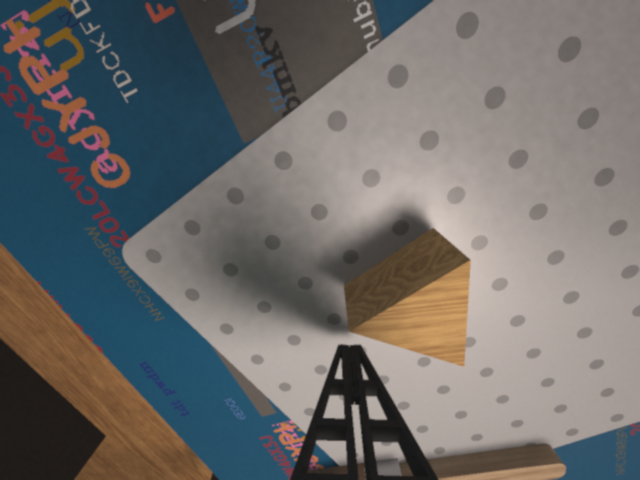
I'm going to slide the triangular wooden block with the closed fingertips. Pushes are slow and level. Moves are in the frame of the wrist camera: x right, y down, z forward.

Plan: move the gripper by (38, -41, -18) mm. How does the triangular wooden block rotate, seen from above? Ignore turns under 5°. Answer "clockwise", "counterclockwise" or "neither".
counterclockwise

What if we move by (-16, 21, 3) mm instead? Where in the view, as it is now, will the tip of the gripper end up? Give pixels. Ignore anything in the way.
(320, 382)

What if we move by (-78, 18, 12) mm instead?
(215, 370)
